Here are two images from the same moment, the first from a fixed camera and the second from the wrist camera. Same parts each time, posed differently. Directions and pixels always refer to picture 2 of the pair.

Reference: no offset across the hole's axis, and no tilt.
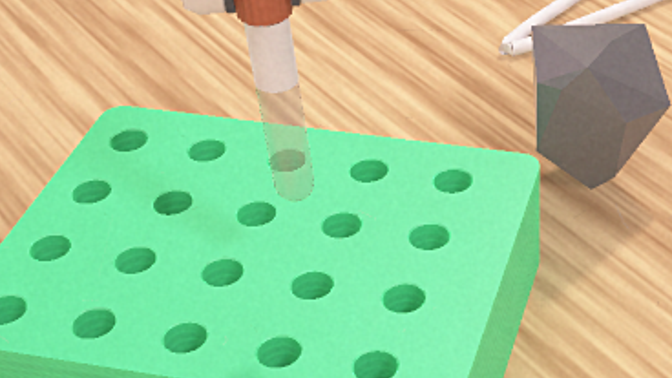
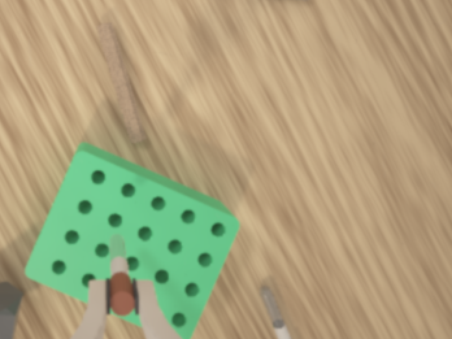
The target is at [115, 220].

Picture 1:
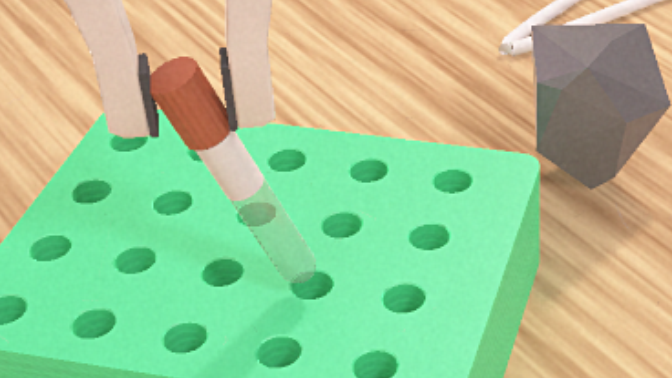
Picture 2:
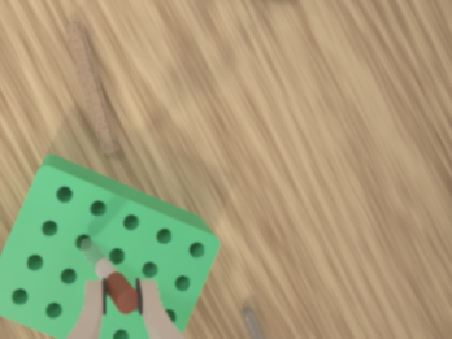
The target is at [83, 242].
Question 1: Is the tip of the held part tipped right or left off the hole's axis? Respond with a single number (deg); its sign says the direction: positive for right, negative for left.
-18

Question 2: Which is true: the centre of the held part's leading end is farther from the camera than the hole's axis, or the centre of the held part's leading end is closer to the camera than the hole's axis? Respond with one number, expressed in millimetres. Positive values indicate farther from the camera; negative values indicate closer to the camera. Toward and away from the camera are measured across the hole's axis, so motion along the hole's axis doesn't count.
-1
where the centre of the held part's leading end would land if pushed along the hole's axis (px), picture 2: [85, 240]
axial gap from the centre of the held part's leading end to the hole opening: 4 mm

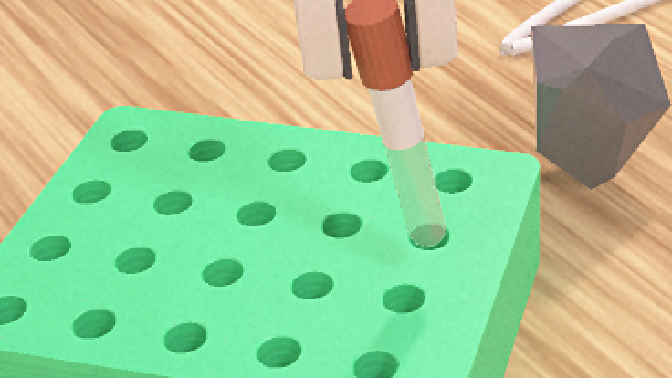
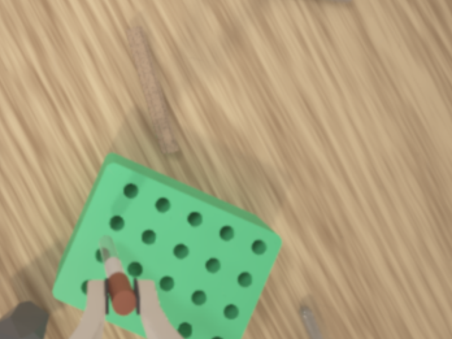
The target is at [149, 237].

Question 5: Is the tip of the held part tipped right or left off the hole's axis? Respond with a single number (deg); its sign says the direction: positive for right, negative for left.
-7

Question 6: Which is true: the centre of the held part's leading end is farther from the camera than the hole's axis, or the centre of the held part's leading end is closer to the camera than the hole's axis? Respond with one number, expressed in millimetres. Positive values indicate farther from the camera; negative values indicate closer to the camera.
-7
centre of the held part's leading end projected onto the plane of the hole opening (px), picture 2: [105, 231]
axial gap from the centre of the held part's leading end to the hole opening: 10 mm

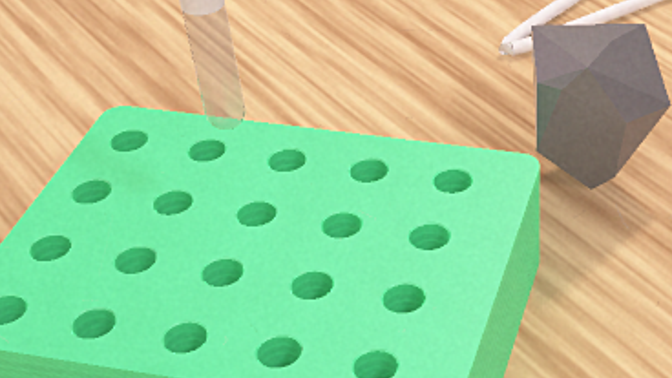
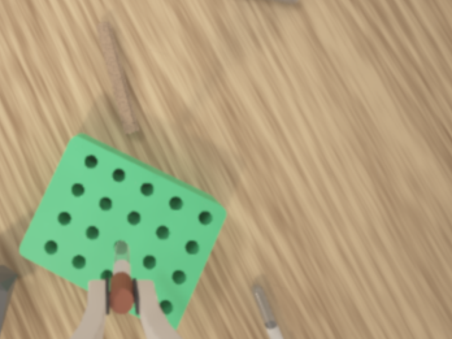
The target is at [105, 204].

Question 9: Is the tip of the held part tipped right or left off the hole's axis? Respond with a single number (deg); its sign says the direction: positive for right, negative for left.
0

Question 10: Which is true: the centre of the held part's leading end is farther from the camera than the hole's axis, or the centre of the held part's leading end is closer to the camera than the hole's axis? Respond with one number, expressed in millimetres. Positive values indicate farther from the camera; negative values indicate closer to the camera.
12
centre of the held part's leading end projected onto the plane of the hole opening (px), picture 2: [122, 225]
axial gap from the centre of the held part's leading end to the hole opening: 34 mm

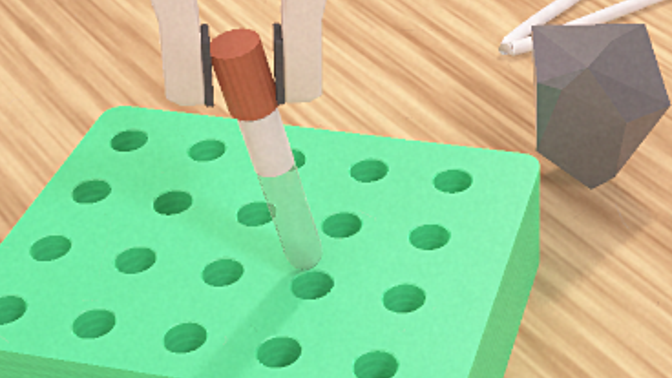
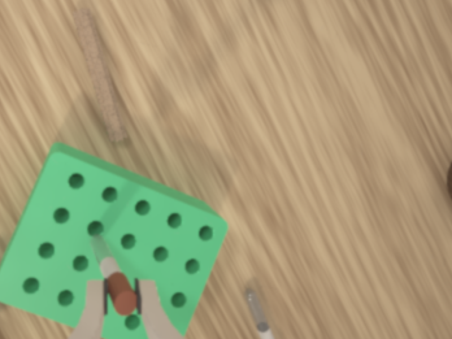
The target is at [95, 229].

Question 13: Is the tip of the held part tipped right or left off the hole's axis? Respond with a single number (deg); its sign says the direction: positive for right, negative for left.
-7

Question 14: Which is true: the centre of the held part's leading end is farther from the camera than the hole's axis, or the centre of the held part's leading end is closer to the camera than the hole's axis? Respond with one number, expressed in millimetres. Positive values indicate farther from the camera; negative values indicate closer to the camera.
5
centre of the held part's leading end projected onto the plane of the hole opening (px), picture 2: [95, 237]
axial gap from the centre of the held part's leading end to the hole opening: 1 mm
